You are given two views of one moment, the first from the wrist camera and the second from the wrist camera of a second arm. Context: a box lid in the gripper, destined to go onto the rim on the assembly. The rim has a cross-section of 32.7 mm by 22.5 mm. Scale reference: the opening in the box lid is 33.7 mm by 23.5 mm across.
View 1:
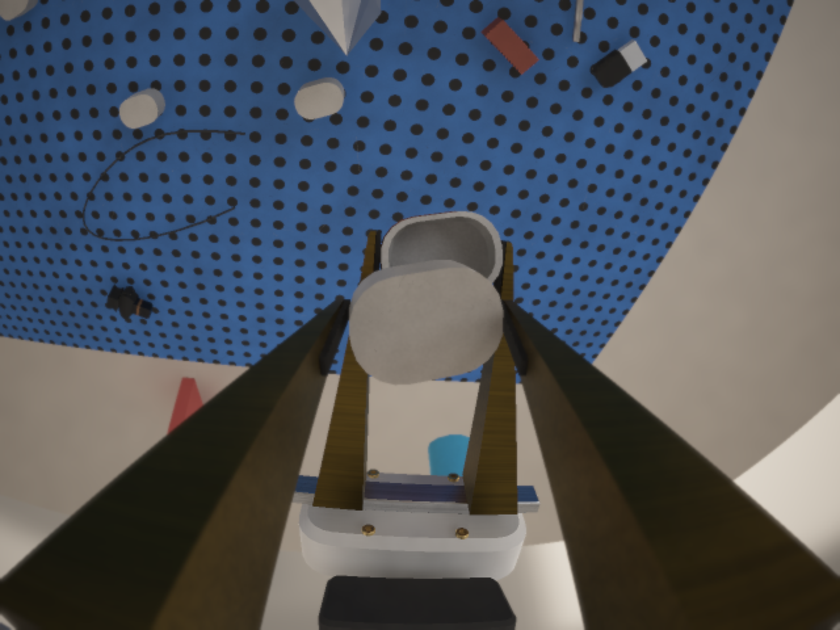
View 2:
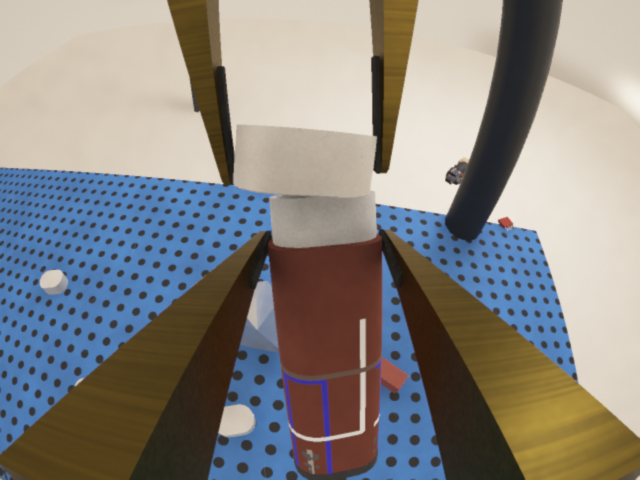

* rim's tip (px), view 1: [442, 255]
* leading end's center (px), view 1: [418, 312]
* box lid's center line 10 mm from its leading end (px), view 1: [424, 321]
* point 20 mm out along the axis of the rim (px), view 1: [447, 254]
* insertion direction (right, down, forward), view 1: [-0.01, -0.12, 0.99]
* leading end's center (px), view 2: [301, 186]
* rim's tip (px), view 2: [322, 193]
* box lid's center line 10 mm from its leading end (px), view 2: [305, 149]
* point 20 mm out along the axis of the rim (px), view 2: [318, 129]
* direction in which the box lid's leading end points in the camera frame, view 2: [-0.09, 0.95, 0.31]
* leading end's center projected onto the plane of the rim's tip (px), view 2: [302, 198]
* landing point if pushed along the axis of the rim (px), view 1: [418, 310]
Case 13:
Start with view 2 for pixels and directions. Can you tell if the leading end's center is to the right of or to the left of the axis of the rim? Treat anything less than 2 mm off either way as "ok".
left
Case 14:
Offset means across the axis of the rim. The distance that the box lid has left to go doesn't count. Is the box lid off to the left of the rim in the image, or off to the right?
It's off to the left.
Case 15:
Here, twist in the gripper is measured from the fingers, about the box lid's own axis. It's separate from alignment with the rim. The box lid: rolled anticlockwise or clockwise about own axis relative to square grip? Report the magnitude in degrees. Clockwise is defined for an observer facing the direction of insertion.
8 degrees anticlockwise
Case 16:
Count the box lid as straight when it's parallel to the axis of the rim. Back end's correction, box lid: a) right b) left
b
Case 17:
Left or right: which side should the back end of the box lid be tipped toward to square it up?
Left
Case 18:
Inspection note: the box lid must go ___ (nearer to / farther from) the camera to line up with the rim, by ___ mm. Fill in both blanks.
Farther from, 15.0 mm
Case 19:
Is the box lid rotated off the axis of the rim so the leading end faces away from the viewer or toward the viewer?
away
